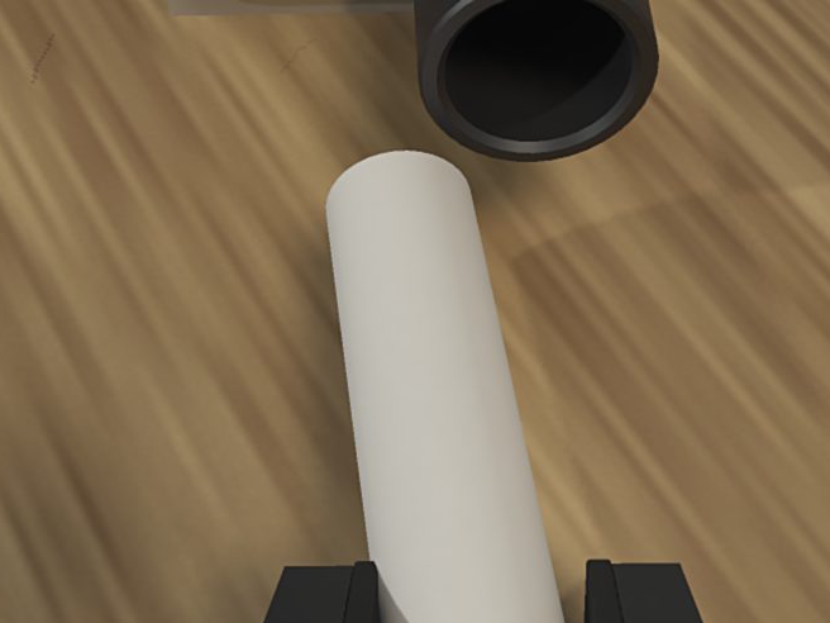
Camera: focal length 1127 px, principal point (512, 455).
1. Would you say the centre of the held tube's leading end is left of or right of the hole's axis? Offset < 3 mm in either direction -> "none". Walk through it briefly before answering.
Tip at (399, 206), hole at (539, 79)
Gap along the axis ≈ 3.6 mm
Pushed straight in, it lands at (398, 181)
Its miss has a component of 148.4 px left
Scale that way ≈ 9.42 px/mm
Offset = 148.4 / 9.42 = 15.8 mm
=> Left
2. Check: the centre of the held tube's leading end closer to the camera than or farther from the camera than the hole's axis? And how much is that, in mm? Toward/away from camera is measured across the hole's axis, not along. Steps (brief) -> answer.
Tip at (399, 206), hole at (539, 79)
Gap along the axis ≈ 3.6 mm
Pushed straight in, it lands at (398, 181)
Its miss has a component of 90.8 px farther from the camera
Scale that way ≈ 6.92 px/mm
Offset = 90.8 / 6.92 = 13.1 mm
=> 13.1 mm farther
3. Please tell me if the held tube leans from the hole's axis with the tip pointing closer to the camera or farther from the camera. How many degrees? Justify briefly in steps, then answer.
Tip at (399, 206)
30 mm back along its center line: (438, 434)
If it were straight, that would be at (409, 444)
The difference has a component of 6.0 px closer to the camera
At about 5.2 px/mm, that's 6.0 / 5.2 = 1.2 mm
Its tail end leans asin(1.2 / 30) = 2° that way, so its tip points farther from the camera
=> 2° farther
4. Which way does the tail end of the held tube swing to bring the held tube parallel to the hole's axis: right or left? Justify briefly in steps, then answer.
Tip at (399, 206)
30 mm back along its center line: (438, 434)
If it were straight, that would be at (409, 444)
The difference has a component of 30.8 px right
At about 10.38 px/mm, that's 30.8 / 10.38 = 3.0 mm
Its tail end leans asin(3.0 / 30) = 6° that way, so its tip points left
=> Left
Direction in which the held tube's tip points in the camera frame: [-0.18, -0.84, 0.51]
